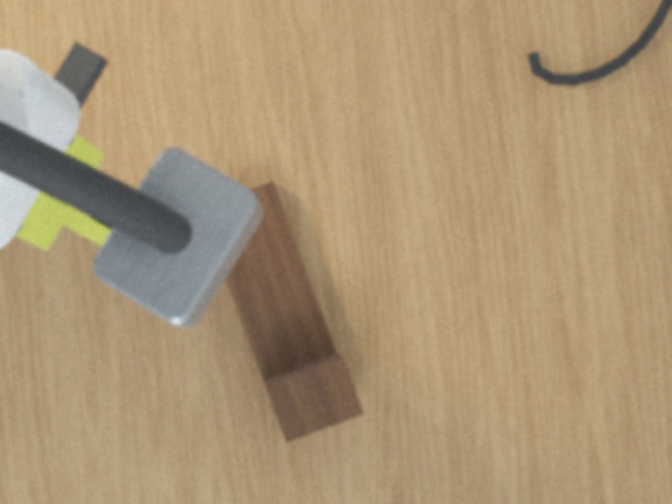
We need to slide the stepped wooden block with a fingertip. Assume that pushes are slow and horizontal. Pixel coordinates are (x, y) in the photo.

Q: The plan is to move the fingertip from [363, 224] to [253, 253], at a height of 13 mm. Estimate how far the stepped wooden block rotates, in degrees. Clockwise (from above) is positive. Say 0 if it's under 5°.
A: -25
